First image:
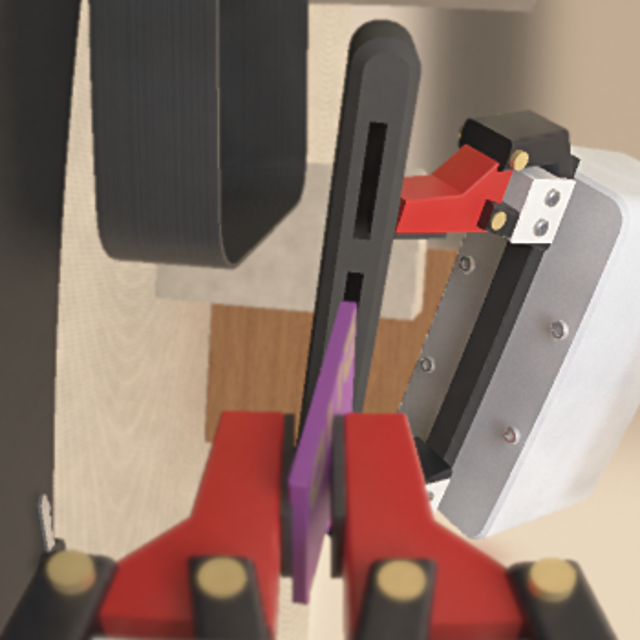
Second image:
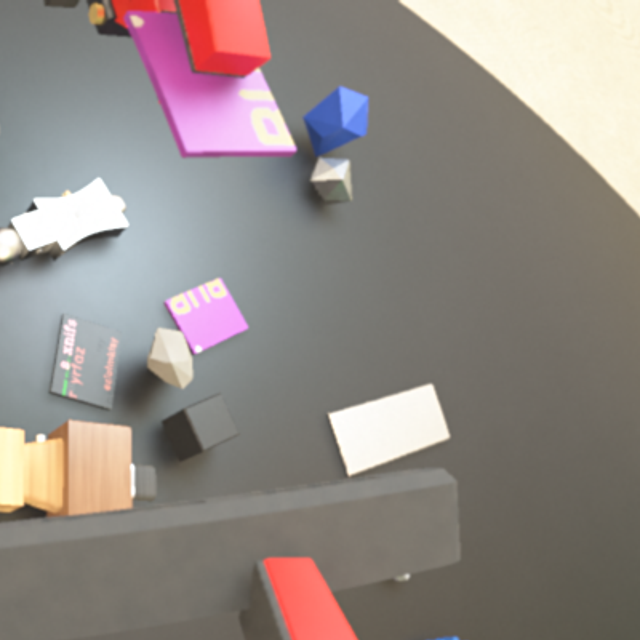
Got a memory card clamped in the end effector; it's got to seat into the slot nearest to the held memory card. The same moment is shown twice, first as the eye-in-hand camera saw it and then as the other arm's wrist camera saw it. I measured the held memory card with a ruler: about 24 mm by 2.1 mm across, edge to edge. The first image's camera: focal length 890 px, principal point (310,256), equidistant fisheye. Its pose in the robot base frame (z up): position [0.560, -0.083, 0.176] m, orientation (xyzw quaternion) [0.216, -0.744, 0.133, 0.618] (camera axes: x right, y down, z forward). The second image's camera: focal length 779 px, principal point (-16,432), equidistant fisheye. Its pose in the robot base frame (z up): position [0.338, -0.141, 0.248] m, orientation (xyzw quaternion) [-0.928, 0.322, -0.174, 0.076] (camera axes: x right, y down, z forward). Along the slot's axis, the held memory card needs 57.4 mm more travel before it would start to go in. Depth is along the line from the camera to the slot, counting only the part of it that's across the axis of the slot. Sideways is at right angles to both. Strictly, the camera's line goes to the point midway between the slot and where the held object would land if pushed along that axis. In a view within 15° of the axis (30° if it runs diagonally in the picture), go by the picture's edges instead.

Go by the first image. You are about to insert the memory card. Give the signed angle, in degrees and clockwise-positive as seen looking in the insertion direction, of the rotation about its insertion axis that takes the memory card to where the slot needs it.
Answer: +5.5°
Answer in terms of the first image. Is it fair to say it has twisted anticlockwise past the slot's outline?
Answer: Yes
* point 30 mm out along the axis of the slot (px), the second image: (296,301)
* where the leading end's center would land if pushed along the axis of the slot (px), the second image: (286,487)
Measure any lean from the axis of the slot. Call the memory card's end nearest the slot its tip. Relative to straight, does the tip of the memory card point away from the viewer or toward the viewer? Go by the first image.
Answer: toward
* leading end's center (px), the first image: (346,368)
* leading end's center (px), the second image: (241,154)
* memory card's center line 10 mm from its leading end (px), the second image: (222,107)
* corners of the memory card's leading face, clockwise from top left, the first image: (341,300), (356,302), (351,428), (337,426)
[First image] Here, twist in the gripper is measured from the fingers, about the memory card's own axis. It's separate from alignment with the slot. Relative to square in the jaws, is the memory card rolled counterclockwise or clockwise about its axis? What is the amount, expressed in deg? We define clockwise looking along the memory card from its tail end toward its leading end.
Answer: 0.6° counterclockwise
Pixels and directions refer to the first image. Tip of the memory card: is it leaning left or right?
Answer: Right.
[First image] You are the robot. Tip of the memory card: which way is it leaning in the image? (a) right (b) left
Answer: a
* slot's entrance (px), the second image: (316,485)
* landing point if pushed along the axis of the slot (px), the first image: (340,191)
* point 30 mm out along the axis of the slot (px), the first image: (377,259)
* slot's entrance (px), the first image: (369,182)
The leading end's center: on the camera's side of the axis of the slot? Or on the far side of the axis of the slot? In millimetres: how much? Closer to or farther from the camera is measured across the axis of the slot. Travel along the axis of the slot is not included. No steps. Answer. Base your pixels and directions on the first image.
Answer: 1.5 mm to the far side
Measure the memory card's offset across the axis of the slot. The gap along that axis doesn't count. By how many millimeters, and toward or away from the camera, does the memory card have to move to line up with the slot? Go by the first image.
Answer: 1.5 mm toward the camera.
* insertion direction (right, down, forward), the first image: [0.01, -0.49, 0.87]
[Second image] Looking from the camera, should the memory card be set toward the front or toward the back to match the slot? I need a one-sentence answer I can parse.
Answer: It should be set toward the front.
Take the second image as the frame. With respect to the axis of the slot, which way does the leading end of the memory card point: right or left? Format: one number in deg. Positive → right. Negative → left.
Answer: 11.0
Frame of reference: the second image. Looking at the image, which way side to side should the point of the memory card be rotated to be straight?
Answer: Left
